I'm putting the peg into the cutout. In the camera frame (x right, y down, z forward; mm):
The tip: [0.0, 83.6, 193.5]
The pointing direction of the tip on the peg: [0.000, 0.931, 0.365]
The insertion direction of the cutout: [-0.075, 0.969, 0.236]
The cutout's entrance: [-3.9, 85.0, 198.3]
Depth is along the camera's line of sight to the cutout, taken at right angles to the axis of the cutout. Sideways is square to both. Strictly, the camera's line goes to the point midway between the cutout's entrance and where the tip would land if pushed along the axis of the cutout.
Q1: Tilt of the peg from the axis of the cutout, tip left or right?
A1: Right
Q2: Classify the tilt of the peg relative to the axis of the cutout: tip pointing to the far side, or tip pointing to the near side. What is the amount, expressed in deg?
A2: 8° to the far side
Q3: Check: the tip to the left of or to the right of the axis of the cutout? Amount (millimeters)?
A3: 4 mm right
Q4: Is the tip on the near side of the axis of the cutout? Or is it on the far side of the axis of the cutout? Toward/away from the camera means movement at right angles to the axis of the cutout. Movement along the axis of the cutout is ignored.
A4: Near side
